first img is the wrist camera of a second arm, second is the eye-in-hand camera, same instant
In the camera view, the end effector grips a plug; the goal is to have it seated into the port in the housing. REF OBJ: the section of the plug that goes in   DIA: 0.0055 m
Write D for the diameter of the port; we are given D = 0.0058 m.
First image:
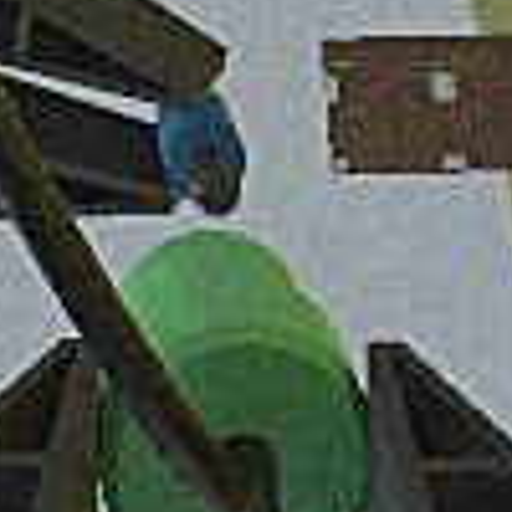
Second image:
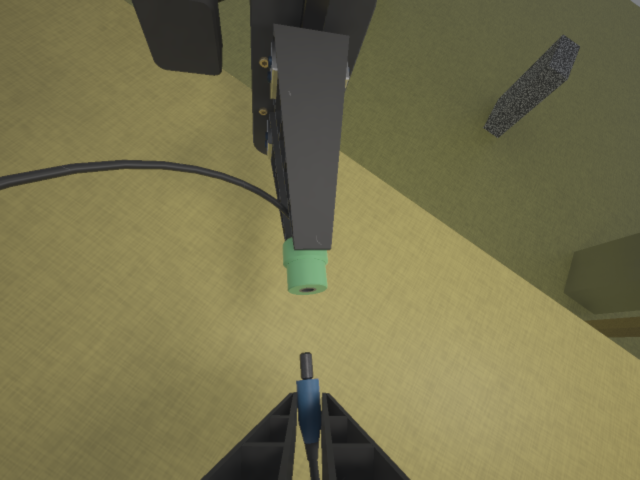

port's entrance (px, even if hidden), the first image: [206, 329]
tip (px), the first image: [217, 196]
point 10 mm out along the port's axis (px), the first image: [195, 284]
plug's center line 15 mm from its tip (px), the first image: [202, 151]
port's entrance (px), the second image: [307, 290]
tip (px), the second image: [305, 352]
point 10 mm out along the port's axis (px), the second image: [309, 311]
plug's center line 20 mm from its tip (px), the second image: [308, 403]
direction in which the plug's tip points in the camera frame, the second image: [-0.09, -0.92, 0.38]
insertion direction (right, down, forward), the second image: [-0.09, -0.92, 0.38]
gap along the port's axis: 27.1 mm
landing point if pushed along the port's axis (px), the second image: [301, 292]
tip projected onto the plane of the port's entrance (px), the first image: [253, 301]

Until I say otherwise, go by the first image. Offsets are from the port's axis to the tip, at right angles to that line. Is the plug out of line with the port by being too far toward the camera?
Yes
